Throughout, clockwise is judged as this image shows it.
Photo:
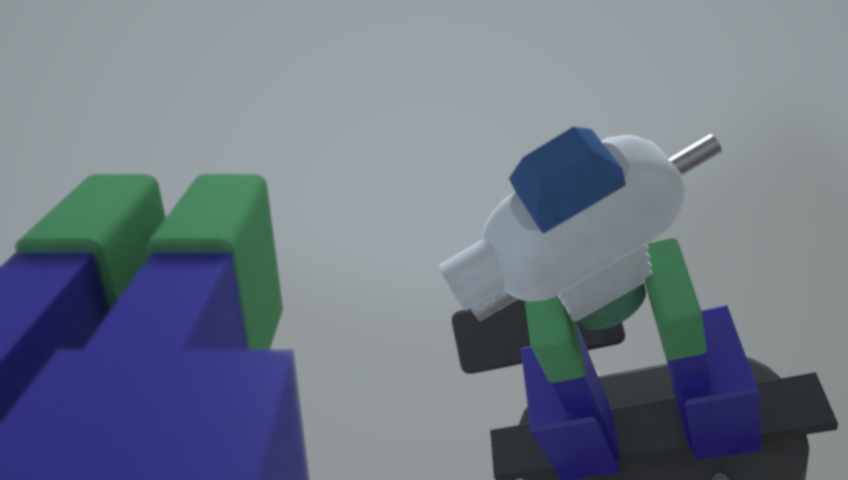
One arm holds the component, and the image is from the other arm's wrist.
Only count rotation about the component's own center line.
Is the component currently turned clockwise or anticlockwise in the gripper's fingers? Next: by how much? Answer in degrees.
Anticlockwise, 18.6°

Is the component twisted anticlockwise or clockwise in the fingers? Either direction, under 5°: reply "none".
Anticlockwise
